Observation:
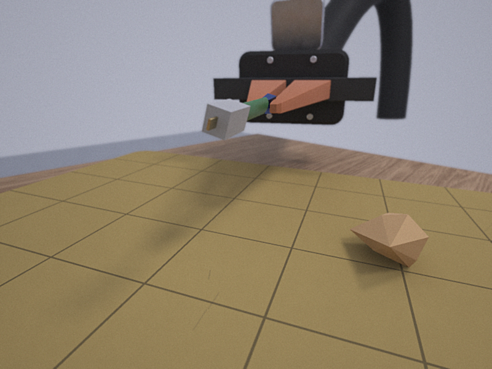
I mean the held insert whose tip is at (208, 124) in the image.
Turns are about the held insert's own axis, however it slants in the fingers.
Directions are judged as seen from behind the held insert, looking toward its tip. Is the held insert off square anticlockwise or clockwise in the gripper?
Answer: Anticlockwise
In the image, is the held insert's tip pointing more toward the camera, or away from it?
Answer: Toward
